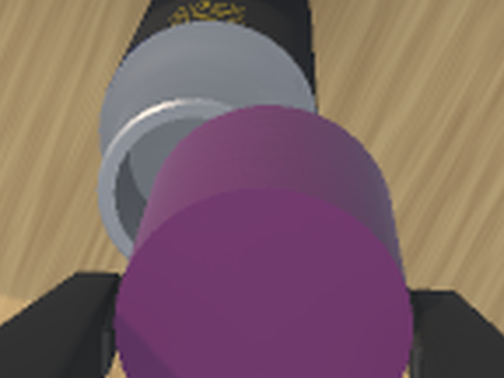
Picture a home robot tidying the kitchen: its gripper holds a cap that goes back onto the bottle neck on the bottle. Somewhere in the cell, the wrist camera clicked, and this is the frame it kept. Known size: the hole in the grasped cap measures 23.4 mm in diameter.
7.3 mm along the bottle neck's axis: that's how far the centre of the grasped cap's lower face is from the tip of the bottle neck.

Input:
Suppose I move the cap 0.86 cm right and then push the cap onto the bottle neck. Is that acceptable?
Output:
Not yet. That move goes the wrong way. Shift the cap 0.86 cm left. Then guide it straight on.
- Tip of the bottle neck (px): (195, 196)
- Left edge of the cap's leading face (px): (147, 208)
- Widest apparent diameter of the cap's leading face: 246 px
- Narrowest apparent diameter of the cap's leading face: 231 px
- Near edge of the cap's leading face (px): (285, 105)
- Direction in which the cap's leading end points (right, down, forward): [0.04, -0.33, 0.94]
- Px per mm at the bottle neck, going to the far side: 8.3
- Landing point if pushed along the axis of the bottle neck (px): (270, 203)
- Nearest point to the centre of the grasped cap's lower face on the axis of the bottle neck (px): (191, 217)
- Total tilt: 0 degrees
